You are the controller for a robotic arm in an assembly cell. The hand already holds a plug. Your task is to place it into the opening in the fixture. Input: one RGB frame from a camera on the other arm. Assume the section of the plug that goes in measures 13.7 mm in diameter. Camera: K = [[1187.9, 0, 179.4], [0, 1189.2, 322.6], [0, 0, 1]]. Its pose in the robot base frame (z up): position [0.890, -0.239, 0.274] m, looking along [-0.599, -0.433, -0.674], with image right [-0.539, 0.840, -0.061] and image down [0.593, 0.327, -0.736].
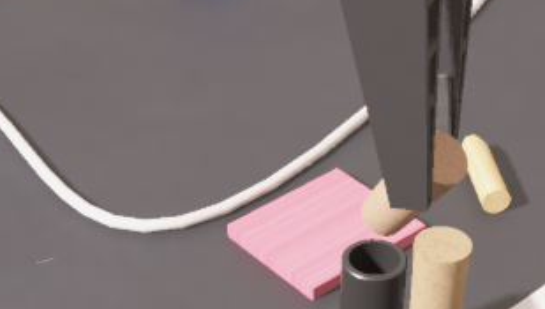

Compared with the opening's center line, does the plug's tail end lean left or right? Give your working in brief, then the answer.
Leading end at (382, 215)
30 mm back along its center line: (437, 161)
If it were straight, that would be at (388, 118)
The difference has a component of 50.5 px right
At about 4.16 px/mm, that's 50.5 / 4.16 = 12.1 mm
Its tail end leans asin(12.1 / 30) = 24° that way, so its leading end points left
Answer: right
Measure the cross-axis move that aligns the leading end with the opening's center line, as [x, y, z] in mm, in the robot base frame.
[2.1, -0.6, 0.0]
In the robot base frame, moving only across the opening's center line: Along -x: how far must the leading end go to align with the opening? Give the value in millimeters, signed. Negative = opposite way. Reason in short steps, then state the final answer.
Move right ≈ -1.4 mm, along [-0.40, 0.92, 0.00]
Move to the far side ≈ -1.7 mm, along [-0.92, -0.40, 0.00]
x: -1.4 × -0.4 + -1.7 × -0.92 = 2.1 mm
Answer: -2.1
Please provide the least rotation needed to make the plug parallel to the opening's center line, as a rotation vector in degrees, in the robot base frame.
[31, -10, 0]
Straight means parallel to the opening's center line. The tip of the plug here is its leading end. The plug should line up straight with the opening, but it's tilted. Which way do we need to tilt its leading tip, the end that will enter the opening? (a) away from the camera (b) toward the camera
b
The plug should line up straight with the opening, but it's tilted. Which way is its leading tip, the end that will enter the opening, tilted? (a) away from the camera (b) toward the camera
a
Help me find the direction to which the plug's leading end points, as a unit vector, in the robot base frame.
[-0.17, -0.51, -0.84]
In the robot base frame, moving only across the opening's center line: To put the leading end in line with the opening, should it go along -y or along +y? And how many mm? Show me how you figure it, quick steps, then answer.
Move right ≈ -1.4 mm, along [-0.40, 0.92, 0.00]
Move to the far side ≈ -1.7 mm, along [-0.92, -0.40, 0.00]
y: -1.4 × 0.92 + -1.7 × -0.4 = -0.6 mm
Answer: 0.6 mm -y
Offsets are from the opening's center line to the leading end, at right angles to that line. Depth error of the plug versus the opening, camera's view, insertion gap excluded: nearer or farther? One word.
farther
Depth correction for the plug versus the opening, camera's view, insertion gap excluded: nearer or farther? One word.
nearer
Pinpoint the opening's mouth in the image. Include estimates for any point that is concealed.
(374, 258)
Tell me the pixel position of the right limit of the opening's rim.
(400, 259)
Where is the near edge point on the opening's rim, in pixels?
(373, 274)
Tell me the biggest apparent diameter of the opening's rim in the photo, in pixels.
52
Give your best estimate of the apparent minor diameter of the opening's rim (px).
33
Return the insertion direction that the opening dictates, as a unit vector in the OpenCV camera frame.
[0.06, 0.74, 0.67]
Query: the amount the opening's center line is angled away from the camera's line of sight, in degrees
51
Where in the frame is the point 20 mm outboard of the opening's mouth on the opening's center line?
(378, 198)
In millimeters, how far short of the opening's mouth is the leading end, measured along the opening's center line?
13.4 mm
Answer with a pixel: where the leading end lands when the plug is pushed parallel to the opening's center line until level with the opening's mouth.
(379, 254)
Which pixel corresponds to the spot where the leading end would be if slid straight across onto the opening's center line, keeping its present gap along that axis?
(376, 218)
